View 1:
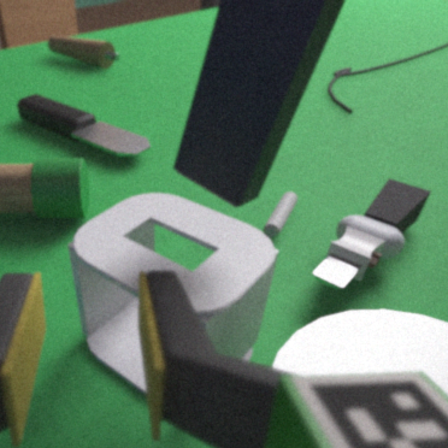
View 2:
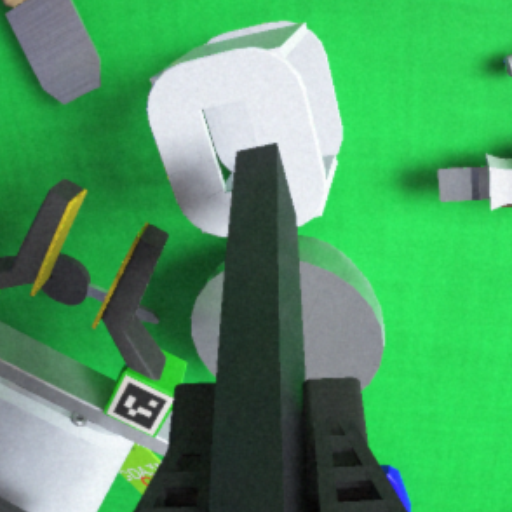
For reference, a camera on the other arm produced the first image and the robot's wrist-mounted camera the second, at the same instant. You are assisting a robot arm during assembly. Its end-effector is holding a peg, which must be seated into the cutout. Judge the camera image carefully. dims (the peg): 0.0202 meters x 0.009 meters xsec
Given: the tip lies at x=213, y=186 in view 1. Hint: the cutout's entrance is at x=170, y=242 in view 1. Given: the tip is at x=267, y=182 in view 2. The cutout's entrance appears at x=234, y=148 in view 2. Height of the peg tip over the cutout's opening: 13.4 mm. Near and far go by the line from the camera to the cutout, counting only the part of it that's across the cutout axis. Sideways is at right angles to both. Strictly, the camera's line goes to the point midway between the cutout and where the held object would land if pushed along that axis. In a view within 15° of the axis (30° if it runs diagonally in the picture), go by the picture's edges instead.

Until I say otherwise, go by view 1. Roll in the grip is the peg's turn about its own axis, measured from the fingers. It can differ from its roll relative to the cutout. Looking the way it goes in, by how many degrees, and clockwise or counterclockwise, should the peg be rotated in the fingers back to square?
It should be rotated 12° clockwise back to square.
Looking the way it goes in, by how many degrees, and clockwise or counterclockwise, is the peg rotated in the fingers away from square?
It's rotated 12° counterclockwise away from square.
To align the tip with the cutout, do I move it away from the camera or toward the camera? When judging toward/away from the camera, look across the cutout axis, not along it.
Toward
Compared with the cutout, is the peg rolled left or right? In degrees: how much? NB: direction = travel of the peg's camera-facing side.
Left, 2°
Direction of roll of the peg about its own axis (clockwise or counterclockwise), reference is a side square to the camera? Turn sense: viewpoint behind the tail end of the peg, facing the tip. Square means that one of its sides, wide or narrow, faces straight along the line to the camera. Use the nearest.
Clockwise
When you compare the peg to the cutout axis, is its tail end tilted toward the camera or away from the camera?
Away
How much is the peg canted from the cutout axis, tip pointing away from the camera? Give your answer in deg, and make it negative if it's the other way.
-3
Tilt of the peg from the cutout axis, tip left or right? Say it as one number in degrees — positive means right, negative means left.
-13
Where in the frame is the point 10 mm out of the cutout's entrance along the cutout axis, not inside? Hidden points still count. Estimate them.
x=171, y=209
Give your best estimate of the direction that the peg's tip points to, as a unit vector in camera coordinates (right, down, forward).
[-0.20, 0.74, 0.64]
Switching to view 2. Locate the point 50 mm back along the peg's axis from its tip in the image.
x=266, y=344
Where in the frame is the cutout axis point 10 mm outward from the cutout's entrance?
x=223, y=163
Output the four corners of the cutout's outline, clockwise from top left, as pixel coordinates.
x=198, y=109, x=244, y=99, x=268, y=185, x=224, y=193
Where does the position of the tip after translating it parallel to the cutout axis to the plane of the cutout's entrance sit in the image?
x=279, y=159
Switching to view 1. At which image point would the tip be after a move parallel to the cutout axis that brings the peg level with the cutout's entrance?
x=208, y=231
